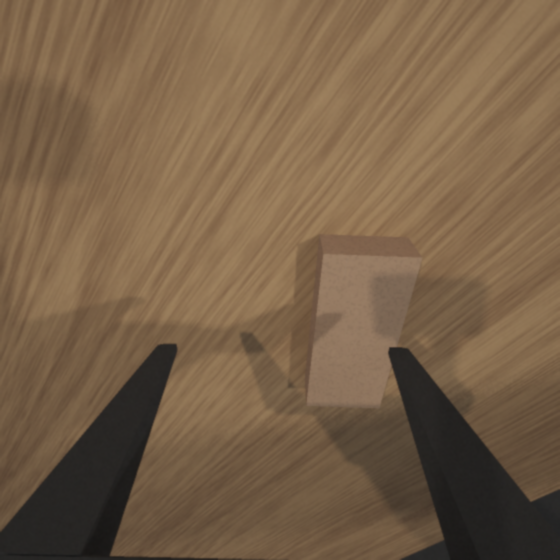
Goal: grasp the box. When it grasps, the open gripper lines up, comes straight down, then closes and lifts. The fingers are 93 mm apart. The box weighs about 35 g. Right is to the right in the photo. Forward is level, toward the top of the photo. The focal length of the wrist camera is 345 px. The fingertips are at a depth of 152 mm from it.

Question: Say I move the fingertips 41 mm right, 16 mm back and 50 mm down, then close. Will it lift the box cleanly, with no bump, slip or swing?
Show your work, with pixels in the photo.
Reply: Open fingertips: (273, 308) and (432, 310)
Their height above the table: 16 mm
Way in: clear.
The fingers overlap it by 8 mm from their tips.
Width at the pads: 49 mm
Once gripped, the pads press on it head-on.
Weight: about 35 g
Center of mass: (352, 329), 19 mm horizontally from the middle of where it's gripped
The pads can hold that.
Answer: Yes.

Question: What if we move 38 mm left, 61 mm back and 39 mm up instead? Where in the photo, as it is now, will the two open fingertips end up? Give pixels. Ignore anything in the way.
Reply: (89, 509) and (300, 513)

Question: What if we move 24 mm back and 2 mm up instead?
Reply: (184, 386) and (381, 389)

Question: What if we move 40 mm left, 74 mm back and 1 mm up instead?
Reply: (125, 445) and (292, 448)

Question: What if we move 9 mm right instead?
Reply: (196, 346) and (408, 349)

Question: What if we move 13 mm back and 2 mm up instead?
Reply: (180, 370) and (385, 373)

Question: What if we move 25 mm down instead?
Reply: (190, 311) and (375, 314)

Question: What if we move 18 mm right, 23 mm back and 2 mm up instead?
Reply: (222, 387) and (420, 390)

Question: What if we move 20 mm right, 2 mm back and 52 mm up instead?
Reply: (195, 466) and (492, 471)
